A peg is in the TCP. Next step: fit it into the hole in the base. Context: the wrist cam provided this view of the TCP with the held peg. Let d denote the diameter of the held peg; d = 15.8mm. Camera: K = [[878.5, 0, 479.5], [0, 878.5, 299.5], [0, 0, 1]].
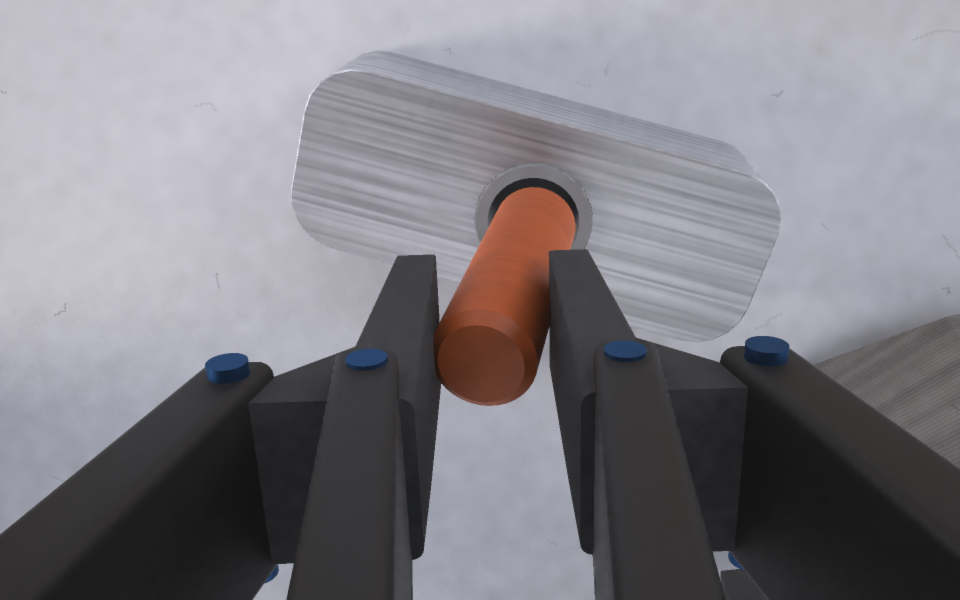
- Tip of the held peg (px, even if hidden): (536, 222)
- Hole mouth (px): (533, 222)
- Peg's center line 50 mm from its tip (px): (488, 344)
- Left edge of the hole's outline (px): (487, 219)
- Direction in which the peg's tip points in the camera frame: [0.20, -0.44, 0.88]
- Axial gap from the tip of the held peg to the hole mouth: 18.7 mm
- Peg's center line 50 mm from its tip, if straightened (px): (528, 330)
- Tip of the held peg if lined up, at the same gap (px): (530, 251)
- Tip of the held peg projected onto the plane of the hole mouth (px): (538, 195)
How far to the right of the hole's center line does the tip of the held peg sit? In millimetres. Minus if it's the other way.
0.6
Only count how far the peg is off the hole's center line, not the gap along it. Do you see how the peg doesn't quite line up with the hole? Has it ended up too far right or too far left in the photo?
It's ended up too far right.
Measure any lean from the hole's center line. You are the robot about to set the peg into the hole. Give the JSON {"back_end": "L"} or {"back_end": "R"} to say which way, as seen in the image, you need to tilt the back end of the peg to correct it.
{"back_end": "R"}
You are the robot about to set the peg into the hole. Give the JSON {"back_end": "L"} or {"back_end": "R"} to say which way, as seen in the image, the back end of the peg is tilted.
{"back_end": "L"}
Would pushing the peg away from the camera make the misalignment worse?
No
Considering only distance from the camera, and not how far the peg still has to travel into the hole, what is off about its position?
It is too close to the camera
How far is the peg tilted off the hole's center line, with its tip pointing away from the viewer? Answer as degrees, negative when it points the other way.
-3
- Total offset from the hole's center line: 6.1 mm
